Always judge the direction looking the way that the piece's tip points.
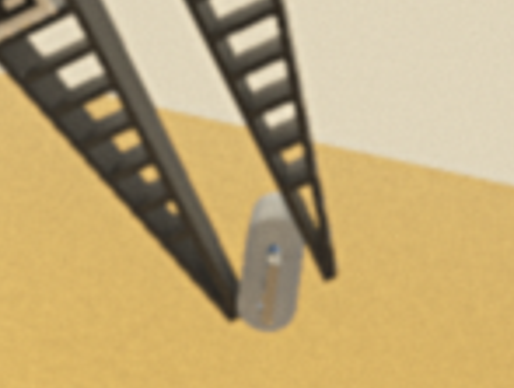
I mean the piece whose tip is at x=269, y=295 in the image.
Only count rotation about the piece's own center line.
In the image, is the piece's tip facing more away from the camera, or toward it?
Toward
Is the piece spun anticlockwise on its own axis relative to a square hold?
Yes
